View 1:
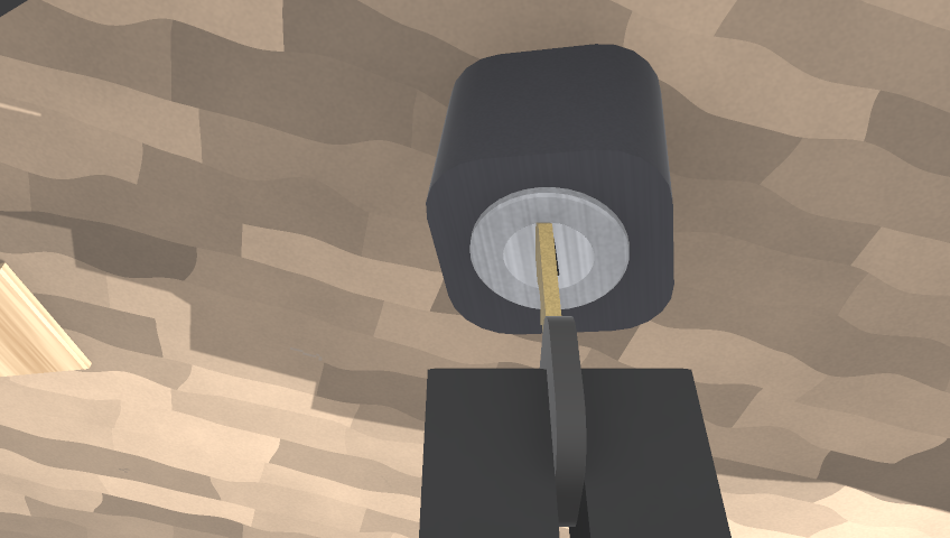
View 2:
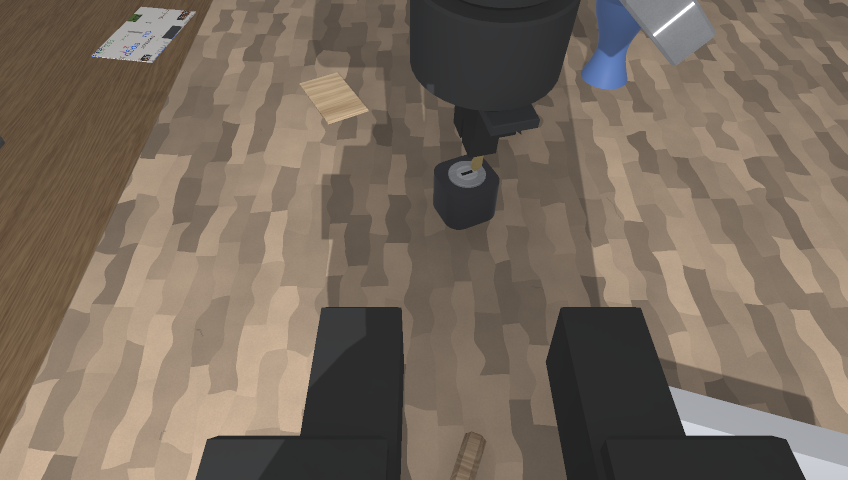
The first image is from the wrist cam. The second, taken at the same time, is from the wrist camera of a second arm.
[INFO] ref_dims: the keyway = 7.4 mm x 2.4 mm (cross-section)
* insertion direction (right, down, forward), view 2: [-0.01, 0.65, 0.76]
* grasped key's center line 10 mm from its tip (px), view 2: (477, 158)
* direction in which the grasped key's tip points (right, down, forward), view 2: [-0.03, 0.57, 0.82]
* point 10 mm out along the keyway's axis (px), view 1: (545, 308)
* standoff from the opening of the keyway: 0.3 mm
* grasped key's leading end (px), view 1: (542, 227)
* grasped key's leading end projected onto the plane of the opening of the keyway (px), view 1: (542, 226)
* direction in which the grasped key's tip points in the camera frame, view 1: [0.00, -0.70, 0.71]
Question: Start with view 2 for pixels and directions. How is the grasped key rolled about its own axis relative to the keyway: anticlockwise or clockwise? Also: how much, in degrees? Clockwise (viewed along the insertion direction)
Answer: clockwise, 10°
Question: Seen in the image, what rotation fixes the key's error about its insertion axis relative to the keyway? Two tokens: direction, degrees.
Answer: anticlockwise 10
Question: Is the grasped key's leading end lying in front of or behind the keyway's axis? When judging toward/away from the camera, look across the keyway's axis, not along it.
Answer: behind
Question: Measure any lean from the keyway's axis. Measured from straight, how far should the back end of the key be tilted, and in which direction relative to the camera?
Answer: 6°, away from the camera
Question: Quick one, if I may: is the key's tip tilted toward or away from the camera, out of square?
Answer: Away
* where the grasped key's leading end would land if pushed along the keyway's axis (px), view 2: (475, 169)
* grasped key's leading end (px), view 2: (475, 169)
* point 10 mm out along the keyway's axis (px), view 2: (468, 160)
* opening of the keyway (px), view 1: (548, 257)
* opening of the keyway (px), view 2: (467, 172)
